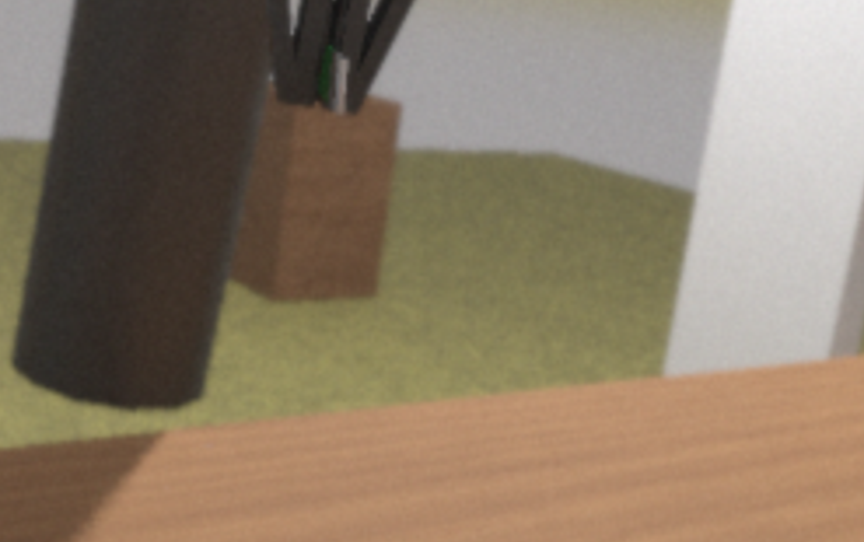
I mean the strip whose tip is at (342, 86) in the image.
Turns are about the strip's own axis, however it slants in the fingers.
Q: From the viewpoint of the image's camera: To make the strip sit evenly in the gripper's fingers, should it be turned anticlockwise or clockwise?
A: Clockwise

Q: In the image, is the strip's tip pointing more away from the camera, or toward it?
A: Toward

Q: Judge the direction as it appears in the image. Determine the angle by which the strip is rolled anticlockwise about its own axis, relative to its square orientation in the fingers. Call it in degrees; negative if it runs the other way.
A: +5.6

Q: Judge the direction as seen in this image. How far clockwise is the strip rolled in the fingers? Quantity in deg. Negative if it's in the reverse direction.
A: -5.6

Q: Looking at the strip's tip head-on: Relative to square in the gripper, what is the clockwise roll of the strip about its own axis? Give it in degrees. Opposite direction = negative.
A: -5.6
